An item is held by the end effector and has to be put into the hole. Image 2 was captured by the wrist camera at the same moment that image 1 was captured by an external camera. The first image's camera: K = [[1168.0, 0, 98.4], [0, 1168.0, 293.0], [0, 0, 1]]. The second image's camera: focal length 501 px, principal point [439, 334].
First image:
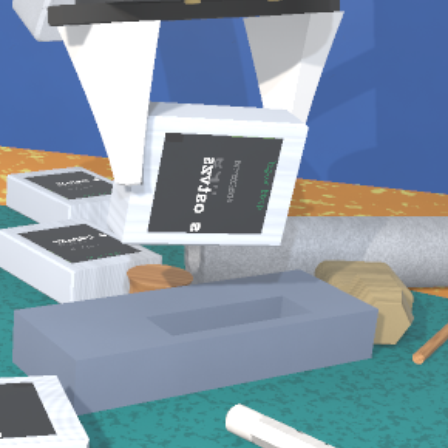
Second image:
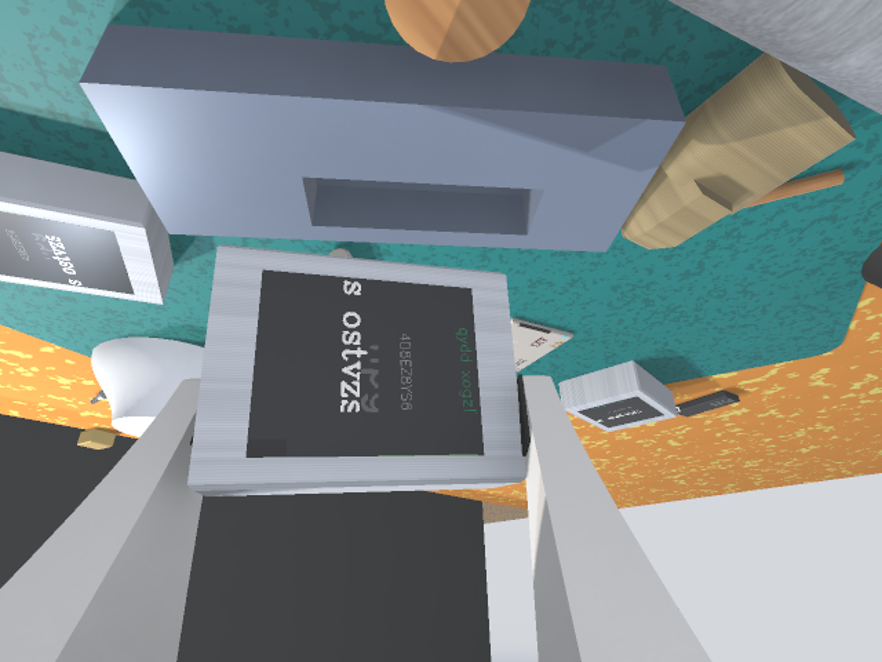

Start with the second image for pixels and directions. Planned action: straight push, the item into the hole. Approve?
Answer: Not yet. Tilt the item's tail end 2 deg to the left and 7 deg nearer to the camera, pivoting on its leading end. Turn it 11 deg anticlockwise, as seen from its tail end. Shift the item 13 mm to the right and 8 mm further from the camera. Then guide it straight in.
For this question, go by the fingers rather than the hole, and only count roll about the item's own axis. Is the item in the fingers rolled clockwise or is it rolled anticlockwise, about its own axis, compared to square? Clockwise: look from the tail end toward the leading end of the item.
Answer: clockwise
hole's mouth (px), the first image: [230, 314]
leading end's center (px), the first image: [193, 236]
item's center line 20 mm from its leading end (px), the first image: [204, 182]
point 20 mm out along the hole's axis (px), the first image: [236, 261]
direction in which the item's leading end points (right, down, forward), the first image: [-0.15, 0.89, 0.43]
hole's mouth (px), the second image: [423, 208]
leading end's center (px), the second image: [367, 275]
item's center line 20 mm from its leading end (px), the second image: [366, 363]
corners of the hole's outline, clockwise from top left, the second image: [301, 177], [544, 189], [527, 235], [311, 225]
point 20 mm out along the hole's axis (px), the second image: [423, 271]
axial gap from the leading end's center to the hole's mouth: 28 mm
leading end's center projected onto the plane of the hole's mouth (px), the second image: [372, 182]
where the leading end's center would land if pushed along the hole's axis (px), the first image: [186, 311]
